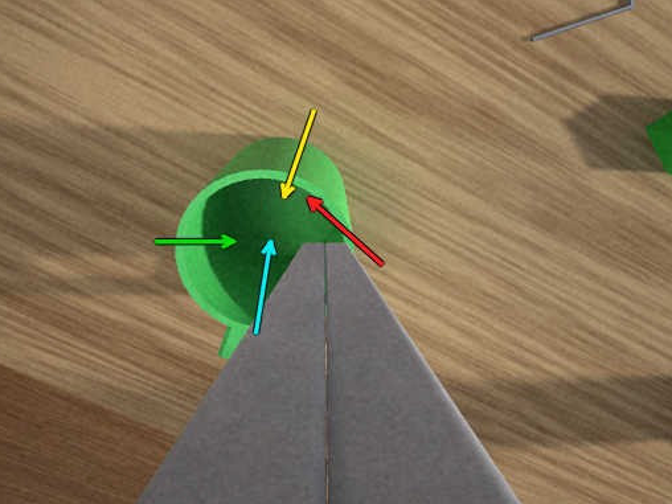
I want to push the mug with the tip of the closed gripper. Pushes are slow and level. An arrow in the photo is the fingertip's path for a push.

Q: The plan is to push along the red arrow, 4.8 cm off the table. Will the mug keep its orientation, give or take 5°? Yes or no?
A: No
